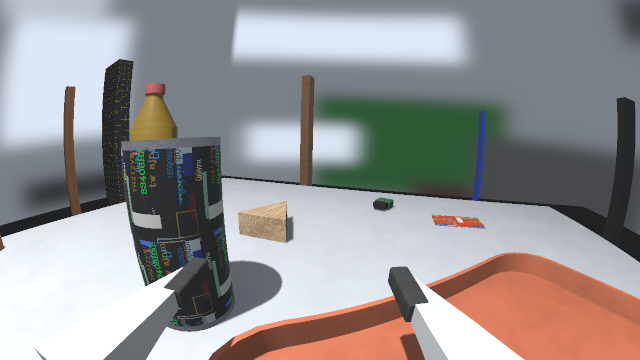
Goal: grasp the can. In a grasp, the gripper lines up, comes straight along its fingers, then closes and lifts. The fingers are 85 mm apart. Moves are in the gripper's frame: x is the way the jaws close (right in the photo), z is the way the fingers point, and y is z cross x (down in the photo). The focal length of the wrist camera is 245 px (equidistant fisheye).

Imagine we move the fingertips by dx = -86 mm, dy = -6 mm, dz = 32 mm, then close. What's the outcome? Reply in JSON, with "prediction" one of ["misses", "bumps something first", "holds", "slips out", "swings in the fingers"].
{"prediction": "holds"}

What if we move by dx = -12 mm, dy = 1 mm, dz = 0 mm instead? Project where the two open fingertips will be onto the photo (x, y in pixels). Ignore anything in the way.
[188, 265] and [362, 278]

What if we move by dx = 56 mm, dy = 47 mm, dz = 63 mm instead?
[322, 283] and [426, 279]
